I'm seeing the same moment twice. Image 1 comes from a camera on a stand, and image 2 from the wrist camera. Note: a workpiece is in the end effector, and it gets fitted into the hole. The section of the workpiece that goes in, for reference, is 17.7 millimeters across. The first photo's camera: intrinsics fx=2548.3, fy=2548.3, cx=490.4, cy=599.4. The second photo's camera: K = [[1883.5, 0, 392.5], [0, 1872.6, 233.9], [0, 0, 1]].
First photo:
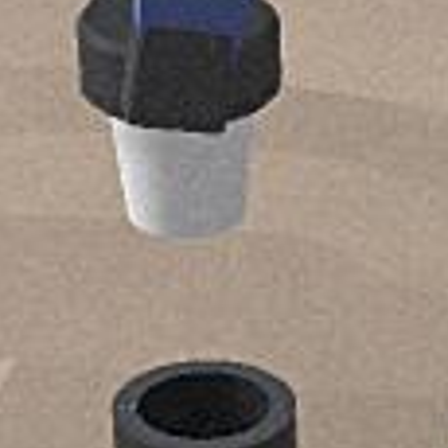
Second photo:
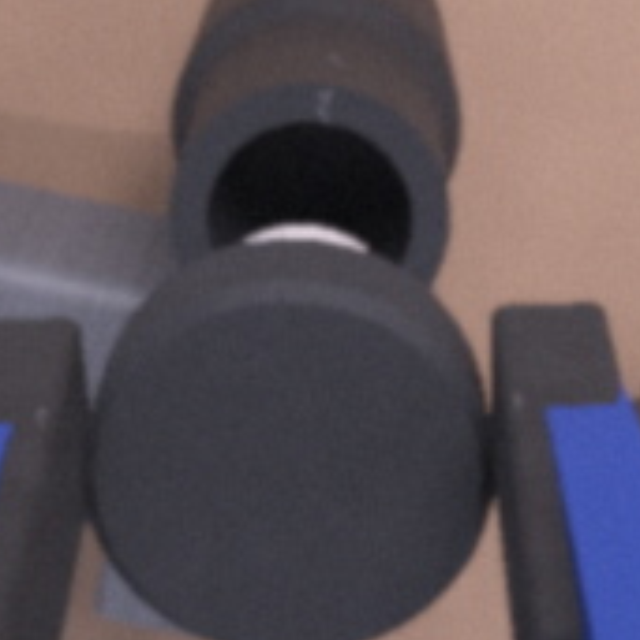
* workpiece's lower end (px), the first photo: (187, 212)
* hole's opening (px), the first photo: (204, 405)
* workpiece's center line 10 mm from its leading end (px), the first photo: (183, 139)
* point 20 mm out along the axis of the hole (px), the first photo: (198, 270)
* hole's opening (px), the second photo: (309, 220)
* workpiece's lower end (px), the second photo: (300, 323)
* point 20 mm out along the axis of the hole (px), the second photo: (303, 298)
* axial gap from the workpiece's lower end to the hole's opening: 28.4 mm
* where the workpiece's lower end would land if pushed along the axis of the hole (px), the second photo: (309, 208)
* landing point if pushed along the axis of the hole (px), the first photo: (195, 405)
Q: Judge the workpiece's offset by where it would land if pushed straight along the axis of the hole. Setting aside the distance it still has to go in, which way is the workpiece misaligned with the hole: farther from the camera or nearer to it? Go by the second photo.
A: Nearer
